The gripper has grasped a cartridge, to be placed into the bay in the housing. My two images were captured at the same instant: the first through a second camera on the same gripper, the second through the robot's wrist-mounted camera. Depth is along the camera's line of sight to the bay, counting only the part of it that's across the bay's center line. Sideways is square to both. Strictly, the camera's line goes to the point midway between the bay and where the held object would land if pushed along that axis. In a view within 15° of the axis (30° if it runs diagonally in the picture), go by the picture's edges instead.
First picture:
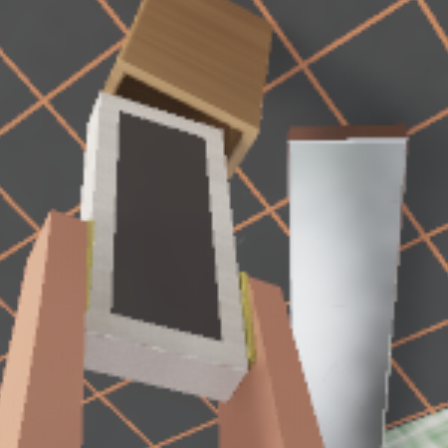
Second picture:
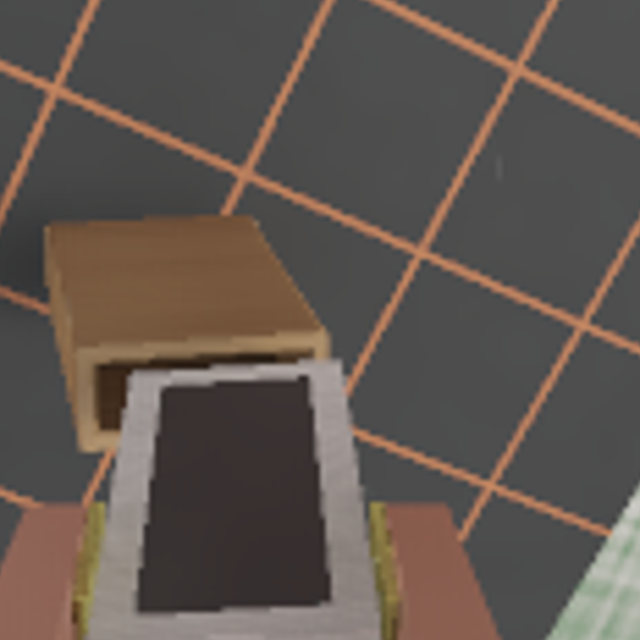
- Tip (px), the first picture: (155, 126)
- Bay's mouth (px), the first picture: (175, 122)
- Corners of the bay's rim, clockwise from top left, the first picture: (124, 74), (244, 134), (223, 167), (107, 110)
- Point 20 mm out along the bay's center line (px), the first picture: (161, 171)
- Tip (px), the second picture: (238, 396)
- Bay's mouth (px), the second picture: (204, 392)
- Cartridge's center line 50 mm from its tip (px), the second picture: (236, 585)
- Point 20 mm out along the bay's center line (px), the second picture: (230, 454)
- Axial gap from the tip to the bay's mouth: 4 mm
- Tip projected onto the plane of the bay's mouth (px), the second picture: (232, 384)
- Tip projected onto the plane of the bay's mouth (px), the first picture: (158, 117)

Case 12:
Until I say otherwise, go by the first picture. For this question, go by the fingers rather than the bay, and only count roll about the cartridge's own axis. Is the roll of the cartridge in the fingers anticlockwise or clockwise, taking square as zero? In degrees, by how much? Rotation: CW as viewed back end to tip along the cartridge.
Anticlockwise, 4°

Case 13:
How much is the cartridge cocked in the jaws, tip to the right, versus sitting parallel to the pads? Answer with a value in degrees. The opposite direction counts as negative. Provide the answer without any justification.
0

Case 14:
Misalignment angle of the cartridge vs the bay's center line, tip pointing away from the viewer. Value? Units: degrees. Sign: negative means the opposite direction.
-2

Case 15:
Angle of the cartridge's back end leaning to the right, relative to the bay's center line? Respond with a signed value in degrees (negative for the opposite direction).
10
